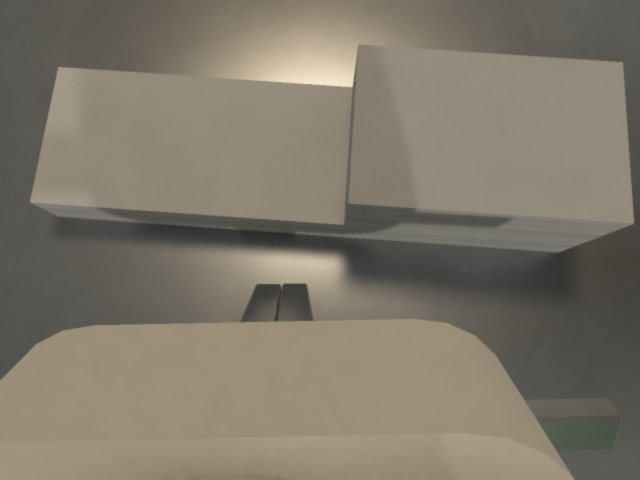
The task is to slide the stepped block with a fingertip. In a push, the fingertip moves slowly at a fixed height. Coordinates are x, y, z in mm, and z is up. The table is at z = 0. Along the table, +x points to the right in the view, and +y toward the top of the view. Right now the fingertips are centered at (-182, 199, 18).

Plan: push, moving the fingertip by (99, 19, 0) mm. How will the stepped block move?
It slides along with almost no turn.
